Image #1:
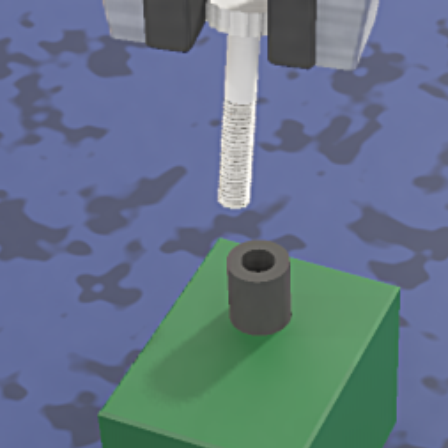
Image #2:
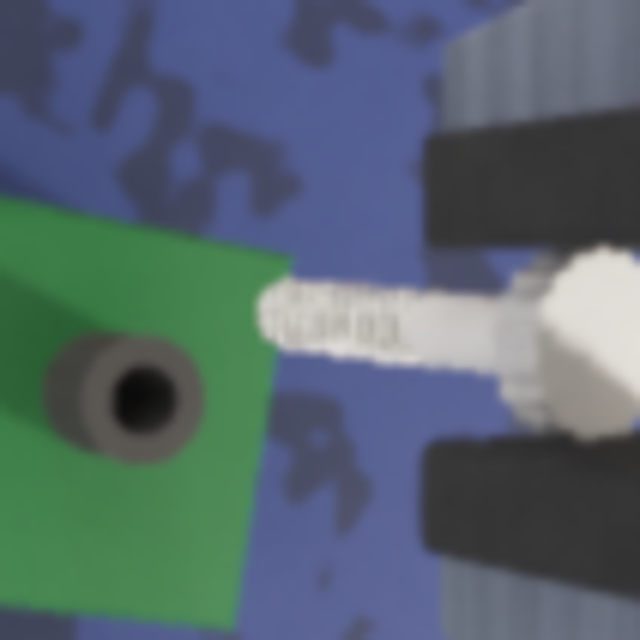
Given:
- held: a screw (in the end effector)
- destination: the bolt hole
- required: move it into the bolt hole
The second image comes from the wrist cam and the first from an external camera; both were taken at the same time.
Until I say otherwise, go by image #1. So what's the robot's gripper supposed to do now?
Tilt the screw's rear end 5.9° left and 10.7° towards the camera, pivoting on its leading end. Move the screw 3 mm right and 10 mm towards the camera. Then guide it straight in.

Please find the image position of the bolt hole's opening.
(258, 260)

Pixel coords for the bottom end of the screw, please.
(233, 201)

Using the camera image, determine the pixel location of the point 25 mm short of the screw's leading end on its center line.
(245, 17)

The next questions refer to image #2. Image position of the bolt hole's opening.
(144, 400)

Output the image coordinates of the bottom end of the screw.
(283, 313)

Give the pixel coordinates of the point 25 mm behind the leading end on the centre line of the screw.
(567, 342)

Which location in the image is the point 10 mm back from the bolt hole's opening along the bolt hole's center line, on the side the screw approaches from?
(201, 410)

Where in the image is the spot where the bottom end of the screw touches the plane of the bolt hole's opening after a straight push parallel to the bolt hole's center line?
(273, 313)

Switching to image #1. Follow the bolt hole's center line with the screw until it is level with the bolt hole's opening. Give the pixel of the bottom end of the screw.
(234, 212)
